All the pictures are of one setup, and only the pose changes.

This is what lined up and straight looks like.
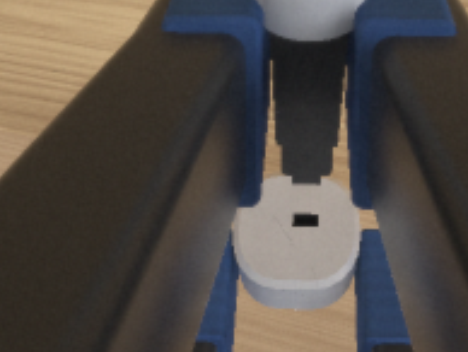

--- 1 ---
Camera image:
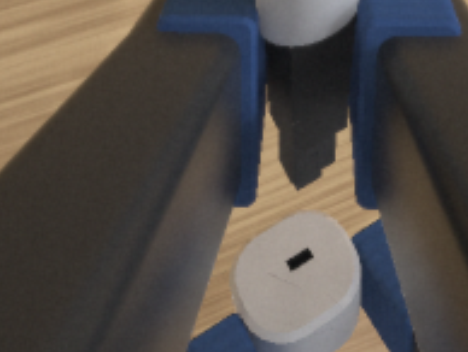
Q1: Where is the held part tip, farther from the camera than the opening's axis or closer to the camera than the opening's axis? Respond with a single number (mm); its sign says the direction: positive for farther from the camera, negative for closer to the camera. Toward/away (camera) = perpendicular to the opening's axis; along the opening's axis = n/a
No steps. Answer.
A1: +1
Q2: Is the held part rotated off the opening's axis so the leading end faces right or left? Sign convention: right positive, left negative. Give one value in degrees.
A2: -1
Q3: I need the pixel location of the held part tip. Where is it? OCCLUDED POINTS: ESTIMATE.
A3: (306, 179)

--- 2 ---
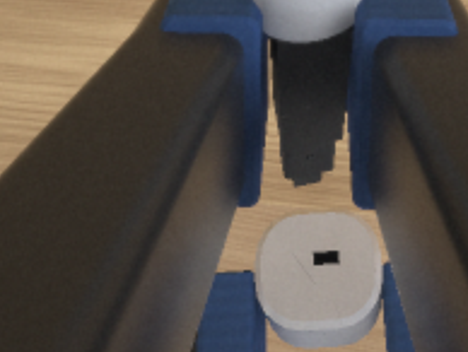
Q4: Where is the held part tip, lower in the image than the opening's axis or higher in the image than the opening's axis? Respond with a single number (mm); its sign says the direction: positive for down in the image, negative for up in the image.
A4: -5
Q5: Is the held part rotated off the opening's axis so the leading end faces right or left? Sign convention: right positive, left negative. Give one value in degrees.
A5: -4
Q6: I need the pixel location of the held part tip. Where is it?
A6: (306, 179)

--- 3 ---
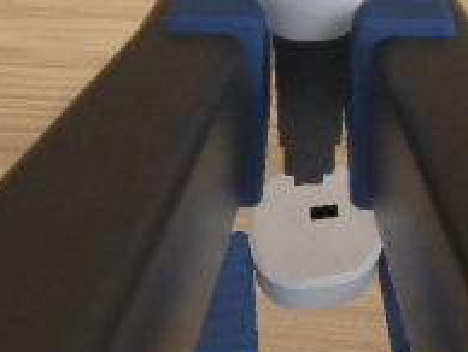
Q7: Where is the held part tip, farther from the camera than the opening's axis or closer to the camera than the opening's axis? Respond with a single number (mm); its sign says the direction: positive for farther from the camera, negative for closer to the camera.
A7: +1
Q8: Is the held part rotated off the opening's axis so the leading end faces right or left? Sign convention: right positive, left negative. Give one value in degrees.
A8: 0
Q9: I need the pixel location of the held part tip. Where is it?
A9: (308, 179)

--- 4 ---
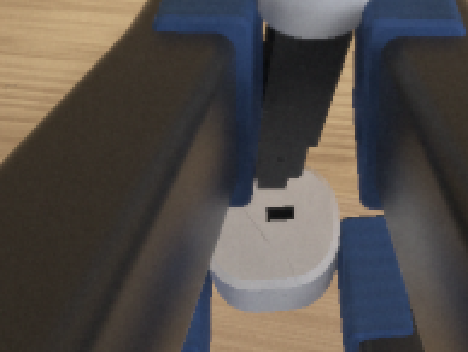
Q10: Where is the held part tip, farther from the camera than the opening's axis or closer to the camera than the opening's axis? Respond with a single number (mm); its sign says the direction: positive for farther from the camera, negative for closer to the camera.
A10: +1
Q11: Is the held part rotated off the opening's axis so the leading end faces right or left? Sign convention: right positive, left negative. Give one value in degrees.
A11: -6
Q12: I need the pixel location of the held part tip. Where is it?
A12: (271, 183)

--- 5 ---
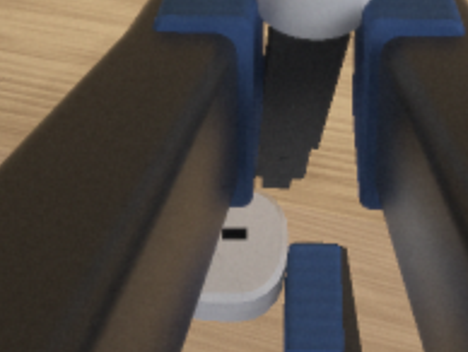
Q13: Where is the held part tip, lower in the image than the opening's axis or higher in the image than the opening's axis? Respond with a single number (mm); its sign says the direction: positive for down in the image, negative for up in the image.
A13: 0
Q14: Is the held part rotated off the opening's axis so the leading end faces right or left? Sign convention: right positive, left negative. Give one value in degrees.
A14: -3
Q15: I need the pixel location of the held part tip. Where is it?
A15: (275, 182)

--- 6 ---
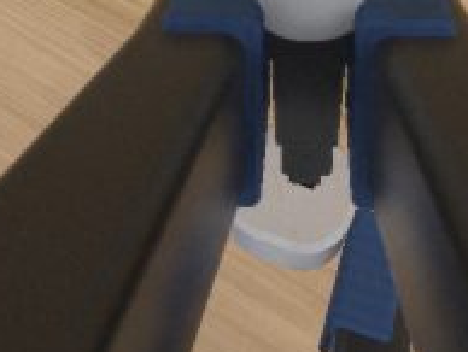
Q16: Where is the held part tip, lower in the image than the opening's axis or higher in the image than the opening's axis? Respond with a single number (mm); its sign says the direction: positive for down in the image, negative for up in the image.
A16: +2
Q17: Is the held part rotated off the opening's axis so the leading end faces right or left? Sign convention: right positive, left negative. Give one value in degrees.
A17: +2
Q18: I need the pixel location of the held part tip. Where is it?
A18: (306, 179)
